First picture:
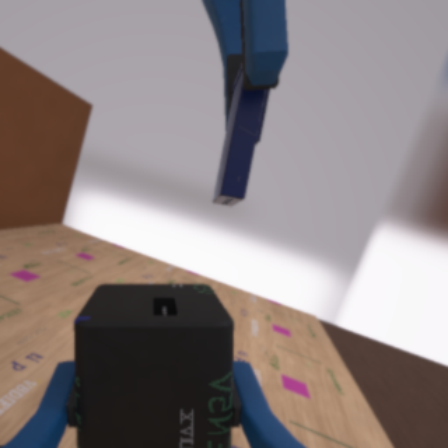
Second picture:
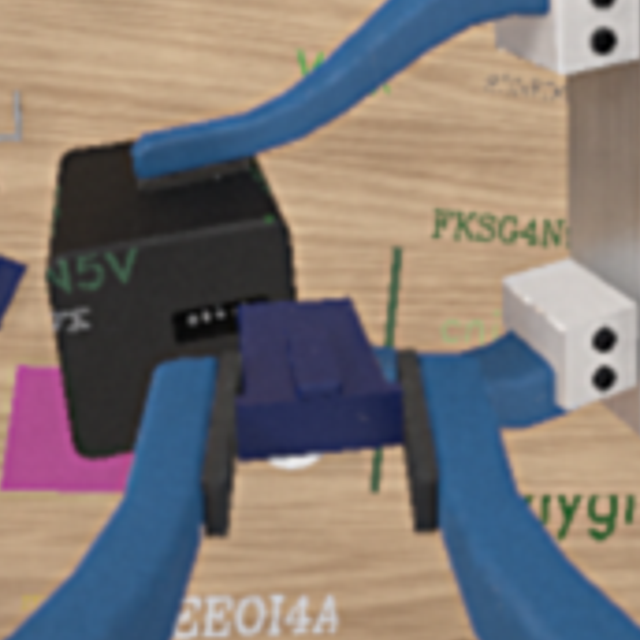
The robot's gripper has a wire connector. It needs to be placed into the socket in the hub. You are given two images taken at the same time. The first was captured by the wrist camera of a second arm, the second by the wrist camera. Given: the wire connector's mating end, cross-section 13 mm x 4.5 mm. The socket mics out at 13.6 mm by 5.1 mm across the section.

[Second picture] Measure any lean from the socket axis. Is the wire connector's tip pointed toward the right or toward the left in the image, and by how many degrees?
Toward the right, 4°

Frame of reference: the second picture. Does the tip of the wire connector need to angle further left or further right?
Further left

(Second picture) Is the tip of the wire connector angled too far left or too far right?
Too far right

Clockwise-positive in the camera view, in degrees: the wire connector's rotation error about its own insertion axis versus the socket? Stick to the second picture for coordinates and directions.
3°

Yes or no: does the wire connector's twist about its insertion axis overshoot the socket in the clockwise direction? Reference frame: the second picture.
Yes

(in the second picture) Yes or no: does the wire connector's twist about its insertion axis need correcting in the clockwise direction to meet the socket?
No

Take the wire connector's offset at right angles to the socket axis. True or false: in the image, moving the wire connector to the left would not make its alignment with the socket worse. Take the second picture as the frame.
True

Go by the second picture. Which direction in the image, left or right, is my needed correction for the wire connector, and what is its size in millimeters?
Left, 9 mm

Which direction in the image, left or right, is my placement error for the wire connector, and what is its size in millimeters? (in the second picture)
Right, 9 mm

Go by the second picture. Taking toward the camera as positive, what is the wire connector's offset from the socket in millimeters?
11 mm

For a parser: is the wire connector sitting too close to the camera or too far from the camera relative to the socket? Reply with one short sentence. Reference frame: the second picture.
It is too close to the camera.

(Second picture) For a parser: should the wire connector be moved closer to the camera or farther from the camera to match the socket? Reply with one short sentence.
It should be moved farther from the camera.

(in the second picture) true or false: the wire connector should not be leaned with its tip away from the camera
true

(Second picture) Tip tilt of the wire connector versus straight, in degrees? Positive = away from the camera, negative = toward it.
+12°
